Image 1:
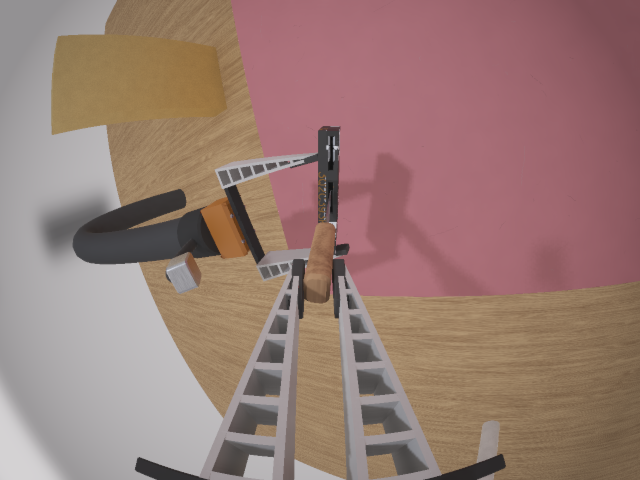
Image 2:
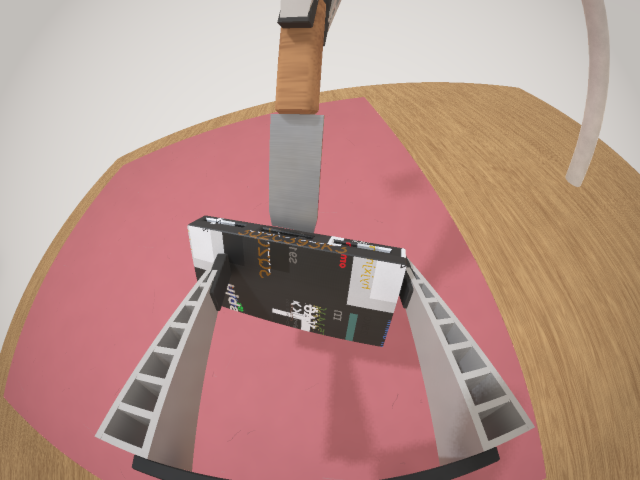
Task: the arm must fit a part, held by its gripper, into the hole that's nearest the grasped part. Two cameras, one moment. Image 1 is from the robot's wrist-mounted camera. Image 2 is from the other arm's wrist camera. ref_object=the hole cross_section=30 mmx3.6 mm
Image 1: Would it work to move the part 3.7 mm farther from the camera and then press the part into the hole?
No. That move goes the wrong way. Roll the part 3° counterclockwise, as seen from its back end. Shift the part 3.7 mm closer to the camera. Then push it straight in.
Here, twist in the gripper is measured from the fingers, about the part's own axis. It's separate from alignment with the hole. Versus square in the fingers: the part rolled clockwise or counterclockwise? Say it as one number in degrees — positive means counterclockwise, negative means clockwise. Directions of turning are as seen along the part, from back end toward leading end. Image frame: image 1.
-3
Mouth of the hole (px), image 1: (330,198)
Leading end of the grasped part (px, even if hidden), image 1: (330,202)
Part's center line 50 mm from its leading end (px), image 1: (326,227)
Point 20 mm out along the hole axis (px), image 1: (329,206)
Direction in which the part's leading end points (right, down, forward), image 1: [0.09, -0.50, 0.86]
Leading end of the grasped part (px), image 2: (292,229)
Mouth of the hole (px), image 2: (286,232)
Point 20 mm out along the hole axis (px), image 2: (286,197)
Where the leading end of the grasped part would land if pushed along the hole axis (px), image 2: (292,234)
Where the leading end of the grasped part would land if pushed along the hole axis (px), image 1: (330,201)
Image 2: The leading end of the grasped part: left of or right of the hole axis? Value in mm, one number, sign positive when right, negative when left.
3.3
